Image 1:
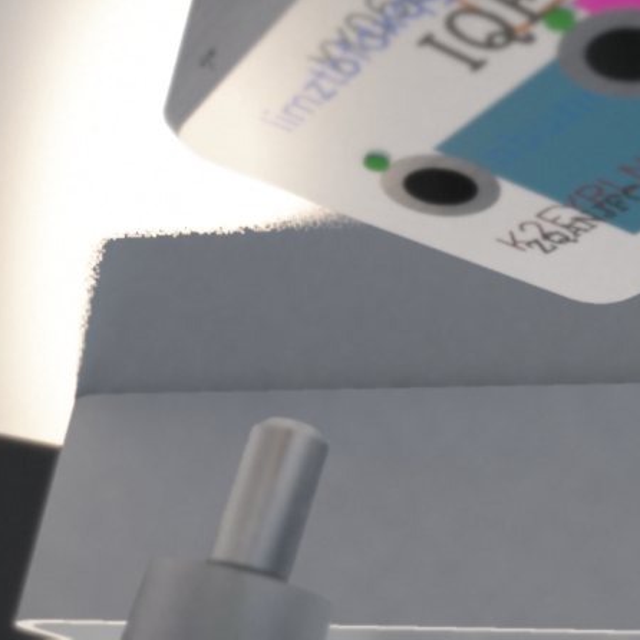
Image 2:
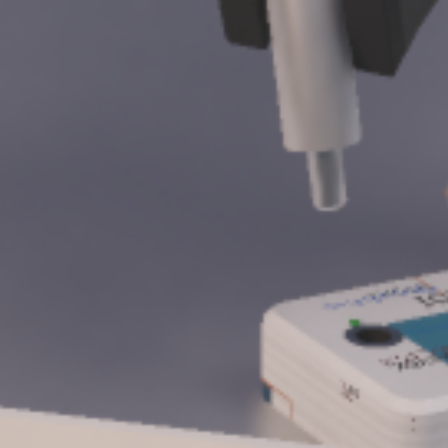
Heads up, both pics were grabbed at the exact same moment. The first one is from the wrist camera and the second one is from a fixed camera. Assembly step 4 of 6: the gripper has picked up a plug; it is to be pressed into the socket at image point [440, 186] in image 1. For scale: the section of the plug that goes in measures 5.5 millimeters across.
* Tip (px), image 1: x=294, y=427
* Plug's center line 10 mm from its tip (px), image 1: x=248, y=569
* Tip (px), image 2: x=330, y=207
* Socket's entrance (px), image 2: x=373, y=336
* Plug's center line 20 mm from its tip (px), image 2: x=316, y=87
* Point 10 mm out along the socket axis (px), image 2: x=375, y=278
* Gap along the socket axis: 20.6 mm
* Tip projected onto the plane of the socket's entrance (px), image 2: x=326, y=326
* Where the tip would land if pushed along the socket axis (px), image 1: x=335, y=178
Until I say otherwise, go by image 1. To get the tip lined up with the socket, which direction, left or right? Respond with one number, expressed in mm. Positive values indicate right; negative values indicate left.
8.3
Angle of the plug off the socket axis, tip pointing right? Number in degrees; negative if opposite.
9
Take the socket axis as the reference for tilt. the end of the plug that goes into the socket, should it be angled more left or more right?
left
